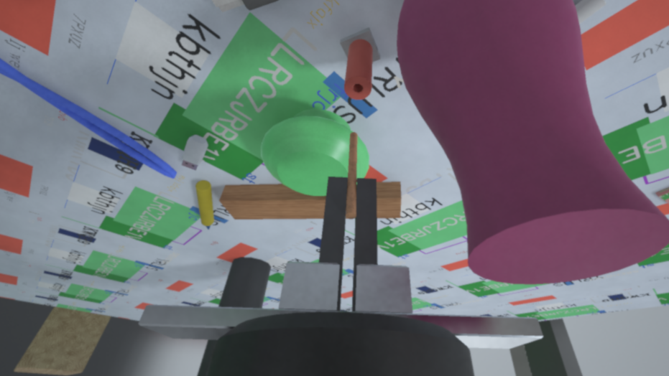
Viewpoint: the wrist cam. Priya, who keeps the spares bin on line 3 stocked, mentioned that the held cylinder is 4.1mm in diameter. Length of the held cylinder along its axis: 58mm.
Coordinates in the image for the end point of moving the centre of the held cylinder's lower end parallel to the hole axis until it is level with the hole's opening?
[354, 123]
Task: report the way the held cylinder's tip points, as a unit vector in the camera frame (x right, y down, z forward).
[0.00, -0.69, 0.72]
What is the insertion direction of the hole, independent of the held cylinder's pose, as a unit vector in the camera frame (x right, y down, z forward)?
[0.04, -0.80, 0.60]
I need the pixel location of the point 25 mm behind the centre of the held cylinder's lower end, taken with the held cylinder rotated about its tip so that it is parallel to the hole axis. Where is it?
[351, 170]
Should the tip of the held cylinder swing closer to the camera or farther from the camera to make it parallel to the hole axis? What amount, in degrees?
9° closer
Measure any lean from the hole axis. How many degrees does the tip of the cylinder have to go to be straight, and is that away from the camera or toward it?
9°, toward the camera
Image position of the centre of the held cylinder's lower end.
[353, 135]
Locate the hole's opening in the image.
[357, 88]
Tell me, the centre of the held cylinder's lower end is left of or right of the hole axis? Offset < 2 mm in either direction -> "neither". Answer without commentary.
neither
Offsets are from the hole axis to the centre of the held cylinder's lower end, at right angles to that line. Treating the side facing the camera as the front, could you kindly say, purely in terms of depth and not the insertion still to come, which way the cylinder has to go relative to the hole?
Toward the front
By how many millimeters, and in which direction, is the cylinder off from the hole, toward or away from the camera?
23.0 mm away from the camera
